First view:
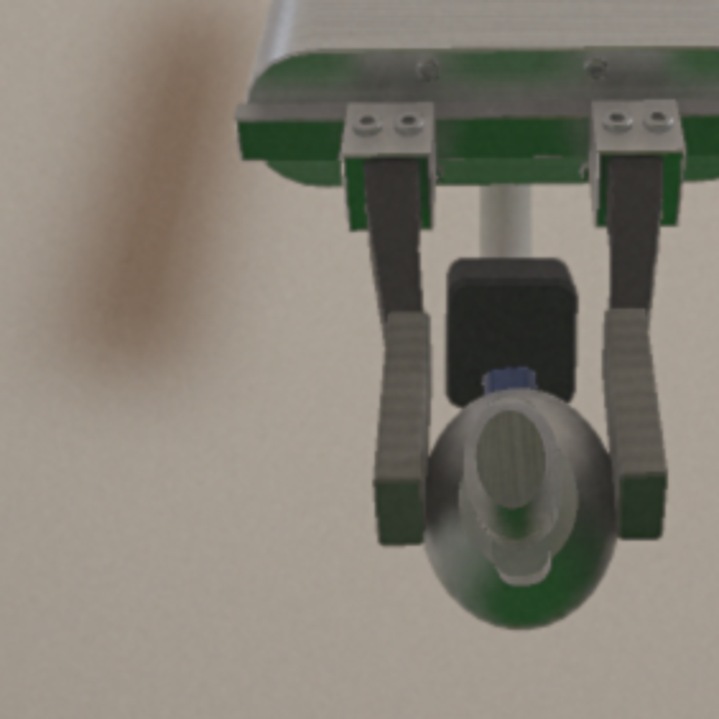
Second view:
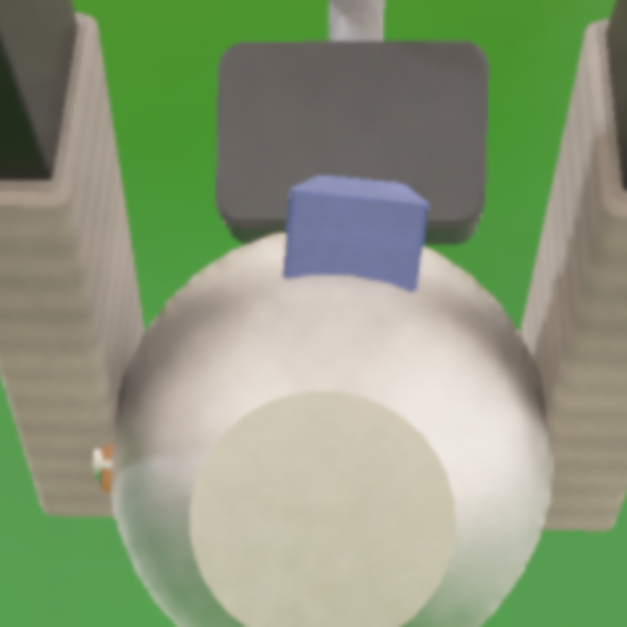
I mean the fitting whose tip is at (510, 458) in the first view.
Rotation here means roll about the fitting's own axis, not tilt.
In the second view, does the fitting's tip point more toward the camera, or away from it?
away
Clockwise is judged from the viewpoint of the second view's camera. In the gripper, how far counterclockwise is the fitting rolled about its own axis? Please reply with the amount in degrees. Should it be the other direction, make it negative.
-4
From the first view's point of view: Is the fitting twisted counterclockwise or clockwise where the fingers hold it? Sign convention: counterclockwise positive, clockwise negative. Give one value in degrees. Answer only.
+4
